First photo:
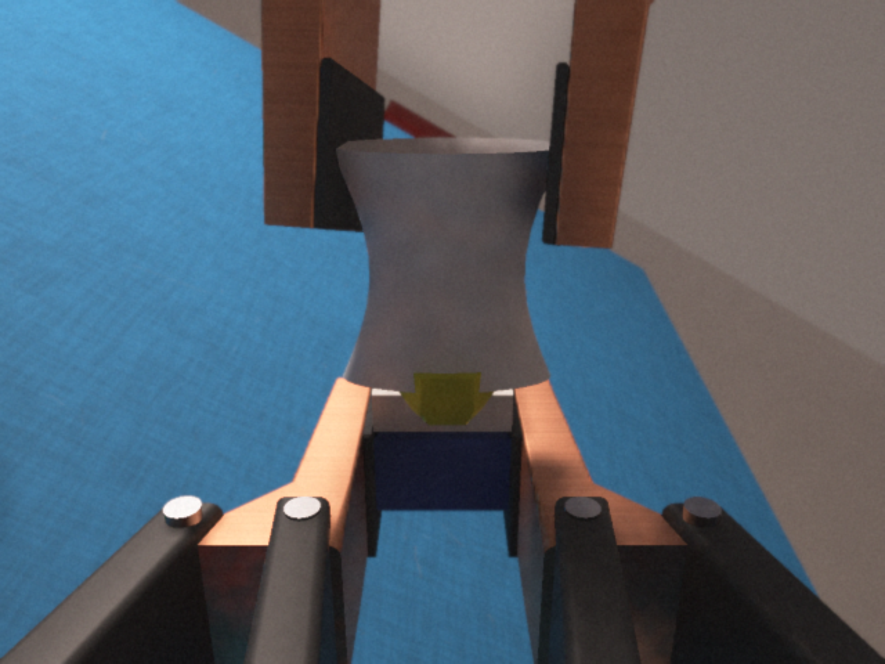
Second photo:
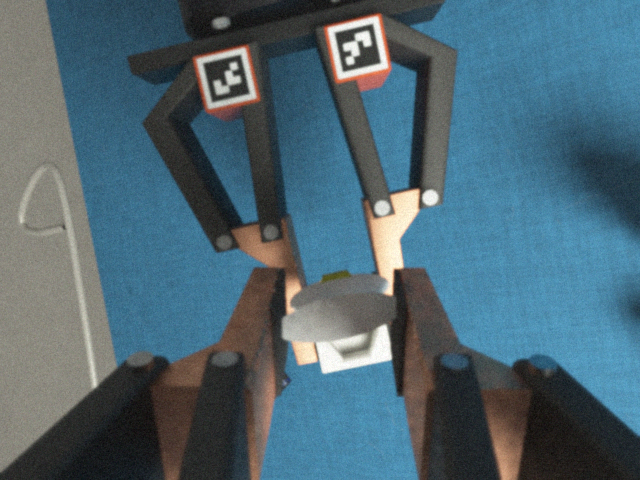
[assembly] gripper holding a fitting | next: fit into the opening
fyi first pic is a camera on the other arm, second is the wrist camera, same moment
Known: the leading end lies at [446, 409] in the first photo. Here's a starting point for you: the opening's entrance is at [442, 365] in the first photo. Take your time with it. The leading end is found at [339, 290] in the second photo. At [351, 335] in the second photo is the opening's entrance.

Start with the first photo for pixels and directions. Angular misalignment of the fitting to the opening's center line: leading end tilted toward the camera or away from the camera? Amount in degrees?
0.0°

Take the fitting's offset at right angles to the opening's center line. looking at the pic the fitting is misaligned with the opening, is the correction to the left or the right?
to the left

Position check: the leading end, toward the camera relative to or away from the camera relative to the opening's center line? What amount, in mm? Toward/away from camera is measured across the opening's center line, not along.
Toward, 14.6 mm

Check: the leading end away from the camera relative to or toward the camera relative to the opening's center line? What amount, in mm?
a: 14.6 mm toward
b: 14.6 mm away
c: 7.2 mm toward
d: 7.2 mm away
a

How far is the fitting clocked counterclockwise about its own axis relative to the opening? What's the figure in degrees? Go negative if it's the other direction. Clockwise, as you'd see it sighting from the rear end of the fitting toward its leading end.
0.3

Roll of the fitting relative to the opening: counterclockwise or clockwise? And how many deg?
Counterclockwise, 0.3°

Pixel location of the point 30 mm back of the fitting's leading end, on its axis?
[447, 216]

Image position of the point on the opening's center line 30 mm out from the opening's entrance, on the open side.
[442, 190]

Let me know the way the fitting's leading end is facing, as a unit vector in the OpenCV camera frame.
[0.00, 0.91, 0.42]

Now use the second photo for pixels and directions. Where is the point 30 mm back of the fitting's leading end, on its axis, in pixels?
[339, 309]

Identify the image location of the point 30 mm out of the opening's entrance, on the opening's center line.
[353, 364]

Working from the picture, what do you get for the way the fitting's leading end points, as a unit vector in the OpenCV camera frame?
[0.03, -0.07, 1.00]

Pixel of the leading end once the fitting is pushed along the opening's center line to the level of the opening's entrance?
[339, 290]

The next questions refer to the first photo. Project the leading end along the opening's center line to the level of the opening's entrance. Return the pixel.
[446, 410]
